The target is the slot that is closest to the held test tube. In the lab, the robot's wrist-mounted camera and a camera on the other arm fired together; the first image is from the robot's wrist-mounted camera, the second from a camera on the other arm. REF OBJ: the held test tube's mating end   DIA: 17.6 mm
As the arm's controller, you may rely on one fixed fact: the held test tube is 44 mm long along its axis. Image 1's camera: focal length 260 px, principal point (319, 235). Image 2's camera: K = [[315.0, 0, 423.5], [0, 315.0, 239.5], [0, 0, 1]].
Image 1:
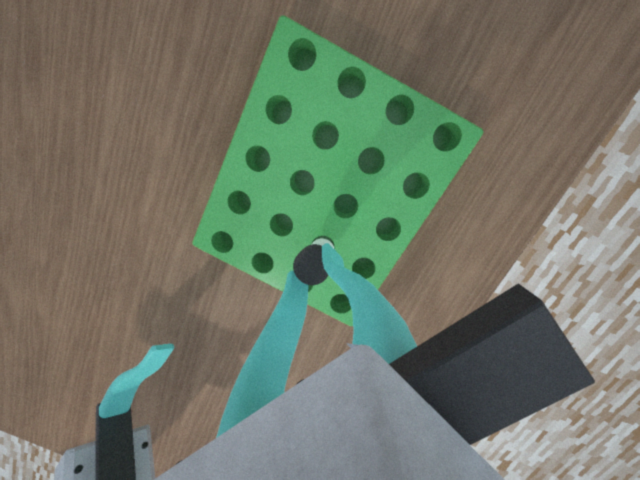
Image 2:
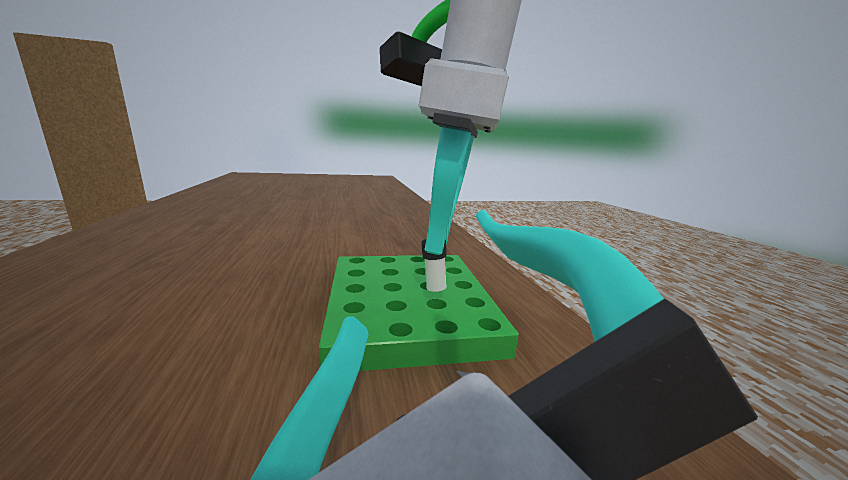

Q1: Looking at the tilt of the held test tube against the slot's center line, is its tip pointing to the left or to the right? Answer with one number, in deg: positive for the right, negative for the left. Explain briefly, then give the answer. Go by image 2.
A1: Tip at (436, 288)
30 mm back along its center line: (434, 256)
If it were straight, that would be at (438, 257)
The difference has a component of 4.2 px to the left
At about 1.15 px/mm, that's 4.2 / 1.15 = 3.7 mm
Its tail end leans asin(3.7 / 30) = 7° that way, so its tip points to the right
Final answer: 7
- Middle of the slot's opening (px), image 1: (322, 246)
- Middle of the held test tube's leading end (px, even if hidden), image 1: (322, 250)
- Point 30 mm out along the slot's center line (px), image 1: (319, 261)
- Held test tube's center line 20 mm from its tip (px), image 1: (318, 257)
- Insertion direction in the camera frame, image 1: [0.09, -0.28, 0.96]
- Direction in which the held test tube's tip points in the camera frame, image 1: [0.15, -0.16, 0.98]
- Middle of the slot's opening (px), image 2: (436, 303)
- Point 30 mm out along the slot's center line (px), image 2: (438, 273)
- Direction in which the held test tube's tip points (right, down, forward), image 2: [0.07, 0.97, 0.25]
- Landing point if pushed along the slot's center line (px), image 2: (435, 302)
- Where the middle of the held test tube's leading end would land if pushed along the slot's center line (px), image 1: (323, 244)
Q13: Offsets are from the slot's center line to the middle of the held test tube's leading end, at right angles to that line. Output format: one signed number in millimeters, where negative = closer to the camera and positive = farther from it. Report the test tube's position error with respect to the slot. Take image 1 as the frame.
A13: -2.3
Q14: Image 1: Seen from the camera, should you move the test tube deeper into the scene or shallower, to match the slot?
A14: Deeper
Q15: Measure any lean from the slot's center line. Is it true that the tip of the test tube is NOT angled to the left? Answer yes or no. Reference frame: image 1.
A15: yes
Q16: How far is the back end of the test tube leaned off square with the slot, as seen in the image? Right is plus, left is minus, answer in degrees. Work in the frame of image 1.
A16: -5°
